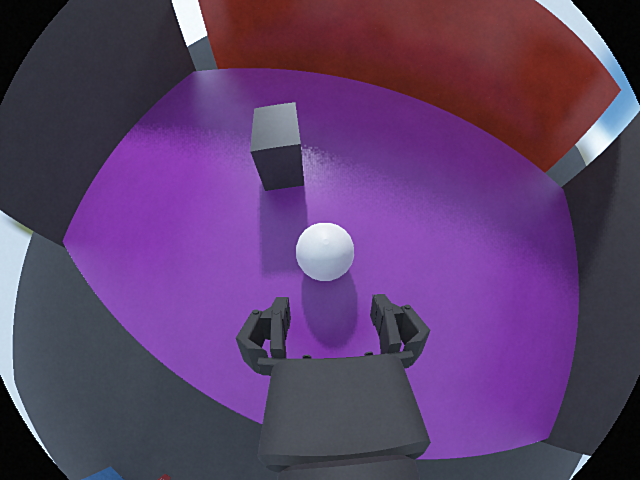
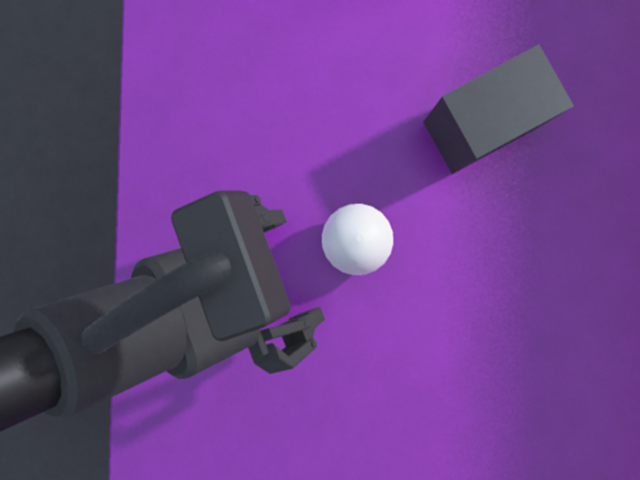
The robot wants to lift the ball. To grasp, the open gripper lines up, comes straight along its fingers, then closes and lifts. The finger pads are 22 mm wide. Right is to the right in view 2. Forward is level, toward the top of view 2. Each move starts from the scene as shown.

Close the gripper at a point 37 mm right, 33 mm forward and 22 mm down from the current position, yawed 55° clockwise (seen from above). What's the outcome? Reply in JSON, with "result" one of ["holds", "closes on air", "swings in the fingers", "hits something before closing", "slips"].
{"result": "holds"}

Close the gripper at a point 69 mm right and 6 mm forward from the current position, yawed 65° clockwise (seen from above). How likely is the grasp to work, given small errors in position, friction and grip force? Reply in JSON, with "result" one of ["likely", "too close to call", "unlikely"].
{"result": "unlikely"}

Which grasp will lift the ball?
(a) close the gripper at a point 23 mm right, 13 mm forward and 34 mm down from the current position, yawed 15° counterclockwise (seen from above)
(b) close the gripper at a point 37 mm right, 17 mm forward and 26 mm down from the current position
(b)

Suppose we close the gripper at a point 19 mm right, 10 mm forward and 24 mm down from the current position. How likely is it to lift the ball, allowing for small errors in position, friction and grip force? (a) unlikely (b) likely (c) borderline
a

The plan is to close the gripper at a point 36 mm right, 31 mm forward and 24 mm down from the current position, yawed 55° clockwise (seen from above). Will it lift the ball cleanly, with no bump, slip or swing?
Yes

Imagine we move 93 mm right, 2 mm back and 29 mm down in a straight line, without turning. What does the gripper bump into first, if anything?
The ball
